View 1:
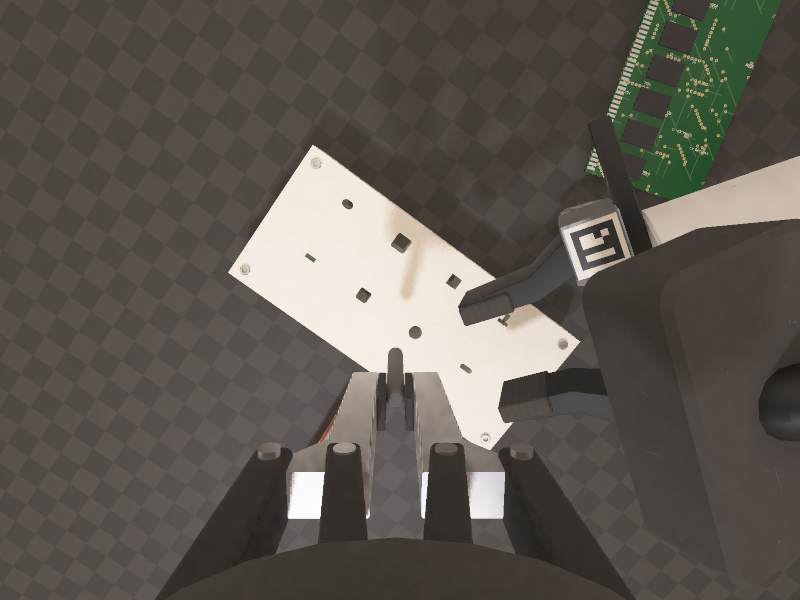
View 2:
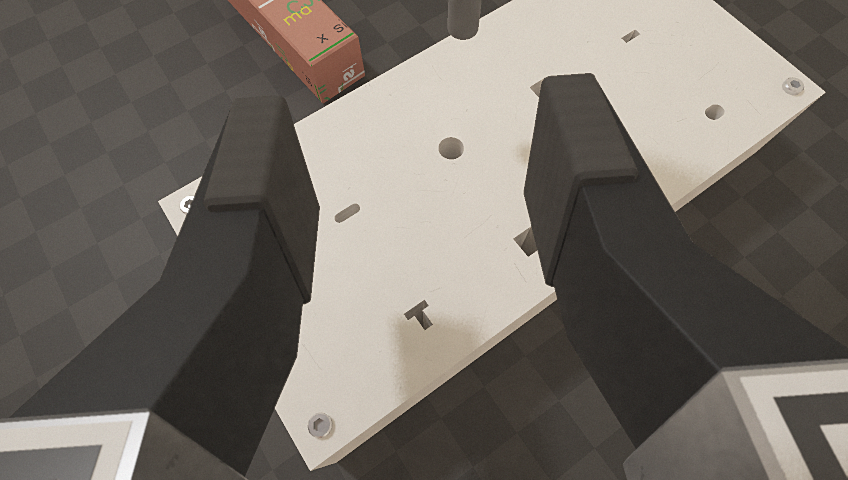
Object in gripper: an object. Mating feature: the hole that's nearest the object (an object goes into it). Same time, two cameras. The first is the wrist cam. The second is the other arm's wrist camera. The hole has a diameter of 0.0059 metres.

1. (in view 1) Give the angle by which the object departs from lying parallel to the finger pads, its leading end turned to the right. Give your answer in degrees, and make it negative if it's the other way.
0

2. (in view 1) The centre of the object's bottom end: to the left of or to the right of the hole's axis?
Left

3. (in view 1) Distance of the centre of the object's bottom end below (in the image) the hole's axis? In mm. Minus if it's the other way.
+1.5

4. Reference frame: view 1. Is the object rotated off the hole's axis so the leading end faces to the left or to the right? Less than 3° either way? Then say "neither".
neither

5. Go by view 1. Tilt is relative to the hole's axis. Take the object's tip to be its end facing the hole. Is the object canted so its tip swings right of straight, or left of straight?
Left
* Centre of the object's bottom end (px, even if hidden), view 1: [395, 353]
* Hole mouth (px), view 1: [415, 332]
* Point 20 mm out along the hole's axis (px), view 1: [415, 345]
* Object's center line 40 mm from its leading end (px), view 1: [395, 392]
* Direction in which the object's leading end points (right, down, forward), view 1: [0.00, -0.18, 0.98]
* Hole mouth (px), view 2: [451, 148]
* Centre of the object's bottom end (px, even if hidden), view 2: [462, 30]
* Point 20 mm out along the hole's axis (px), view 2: [455, 91]
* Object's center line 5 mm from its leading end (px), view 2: [464, 9]
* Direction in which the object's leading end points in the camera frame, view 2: [0.02, 0.33, 0.94]
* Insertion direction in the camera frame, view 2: [0.01, 0.36, 0.93]
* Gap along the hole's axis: 27.2 mm
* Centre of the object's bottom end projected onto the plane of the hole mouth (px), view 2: [455, 118]
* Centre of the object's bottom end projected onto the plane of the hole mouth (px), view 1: [397, 335]
